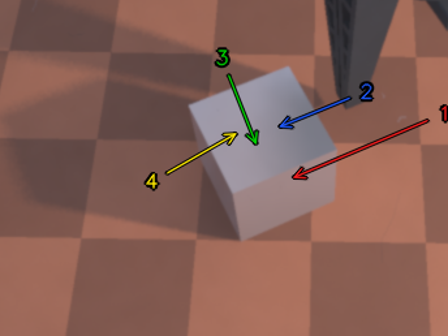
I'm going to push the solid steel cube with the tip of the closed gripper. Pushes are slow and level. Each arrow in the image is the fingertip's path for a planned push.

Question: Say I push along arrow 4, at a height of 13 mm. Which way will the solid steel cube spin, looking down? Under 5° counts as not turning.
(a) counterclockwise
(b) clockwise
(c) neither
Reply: b
